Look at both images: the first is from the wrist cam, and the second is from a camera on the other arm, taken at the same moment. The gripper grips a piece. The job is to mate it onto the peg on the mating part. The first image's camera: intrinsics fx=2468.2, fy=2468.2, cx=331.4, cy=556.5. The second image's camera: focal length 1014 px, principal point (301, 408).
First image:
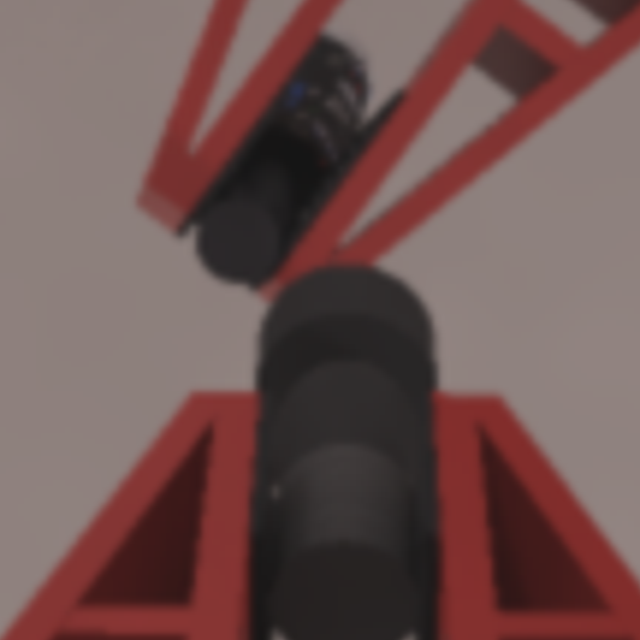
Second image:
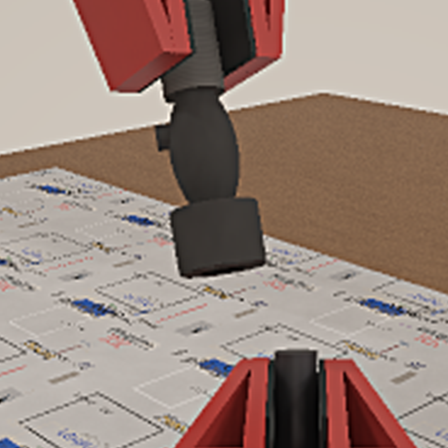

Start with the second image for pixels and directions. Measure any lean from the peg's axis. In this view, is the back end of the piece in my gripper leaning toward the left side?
Yes
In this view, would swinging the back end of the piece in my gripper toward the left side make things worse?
Yes
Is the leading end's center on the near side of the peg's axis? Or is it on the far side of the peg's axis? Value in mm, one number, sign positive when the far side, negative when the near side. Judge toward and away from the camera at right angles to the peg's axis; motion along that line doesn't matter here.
-1.0
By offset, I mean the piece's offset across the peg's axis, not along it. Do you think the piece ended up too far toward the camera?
Yes
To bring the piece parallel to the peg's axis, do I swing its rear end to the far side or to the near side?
Near side
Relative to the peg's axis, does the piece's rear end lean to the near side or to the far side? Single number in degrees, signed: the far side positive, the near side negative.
7.8
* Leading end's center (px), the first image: (347, 343)
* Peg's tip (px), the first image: (236, 242)
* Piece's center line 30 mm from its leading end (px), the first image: (344, 531)
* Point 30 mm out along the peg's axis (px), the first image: (195, 323)
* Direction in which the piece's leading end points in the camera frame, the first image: [0.01, -0.49, 0.87]
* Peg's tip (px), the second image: (296, 351)
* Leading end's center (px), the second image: (223, 270)
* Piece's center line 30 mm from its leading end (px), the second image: (191, 73)
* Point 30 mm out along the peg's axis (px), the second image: (294, 153)
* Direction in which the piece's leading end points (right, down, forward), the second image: [0.16, 0.99, 0.04]
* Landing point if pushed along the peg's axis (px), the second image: (225, 353)
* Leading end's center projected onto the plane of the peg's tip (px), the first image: (355, 308)
